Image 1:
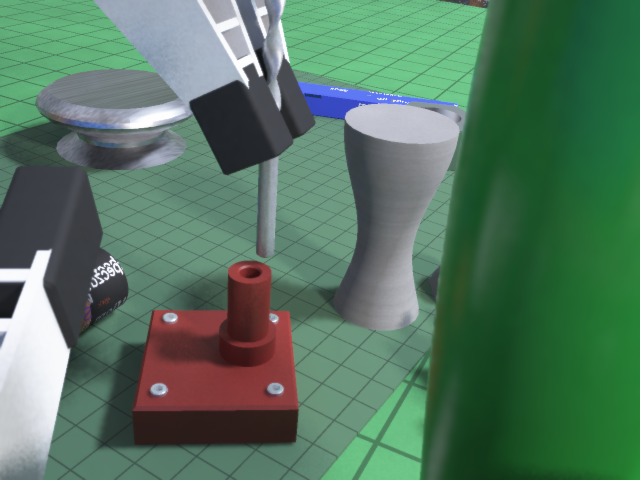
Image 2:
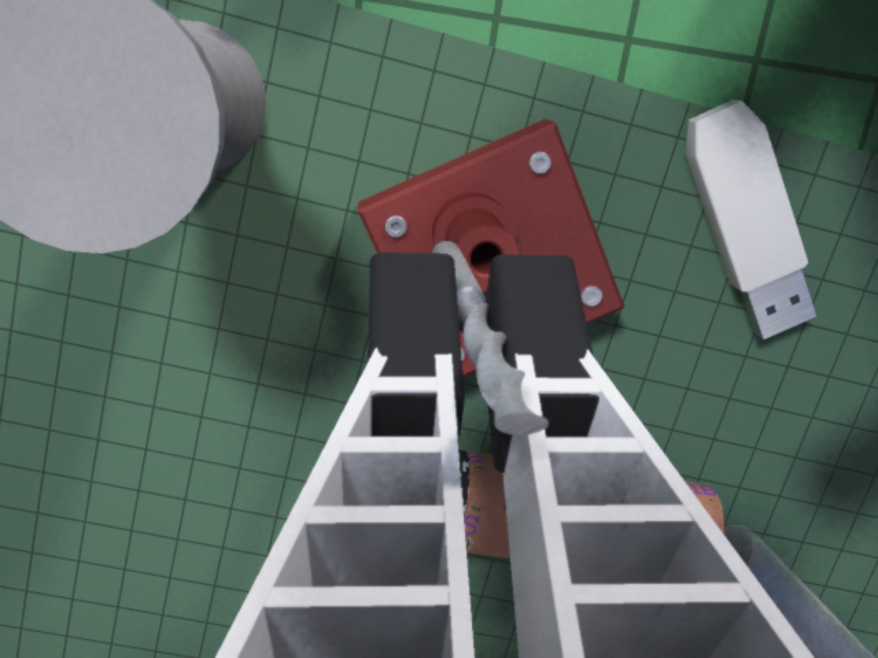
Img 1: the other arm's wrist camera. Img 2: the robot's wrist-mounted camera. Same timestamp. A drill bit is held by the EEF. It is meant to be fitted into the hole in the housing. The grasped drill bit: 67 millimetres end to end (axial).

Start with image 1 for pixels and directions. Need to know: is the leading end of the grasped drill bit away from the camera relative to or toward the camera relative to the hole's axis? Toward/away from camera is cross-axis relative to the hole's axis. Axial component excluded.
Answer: away
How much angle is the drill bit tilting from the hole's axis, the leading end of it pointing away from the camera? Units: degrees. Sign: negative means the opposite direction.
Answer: +1
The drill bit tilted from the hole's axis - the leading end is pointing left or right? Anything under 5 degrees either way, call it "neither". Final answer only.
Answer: neither
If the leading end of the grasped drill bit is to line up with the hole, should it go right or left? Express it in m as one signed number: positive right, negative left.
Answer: -0.0036
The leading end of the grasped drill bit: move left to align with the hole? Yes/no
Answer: yes
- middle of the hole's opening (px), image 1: (249, 271)
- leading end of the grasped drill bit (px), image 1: (264, 254)
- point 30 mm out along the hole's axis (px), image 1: (253, 159)
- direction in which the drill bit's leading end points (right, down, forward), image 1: [-0.08, 0.86, 0.50]
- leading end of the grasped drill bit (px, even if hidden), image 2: (446, 254)
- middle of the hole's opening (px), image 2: (486, 259)
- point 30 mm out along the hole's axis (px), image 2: (515, 309)
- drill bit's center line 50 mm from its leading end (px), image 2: (491, 356)
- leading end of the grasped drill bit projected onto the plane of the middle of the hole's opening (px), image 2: (445, 252)
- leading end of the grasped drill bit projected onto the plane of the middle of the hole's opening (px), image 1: (264, 259)
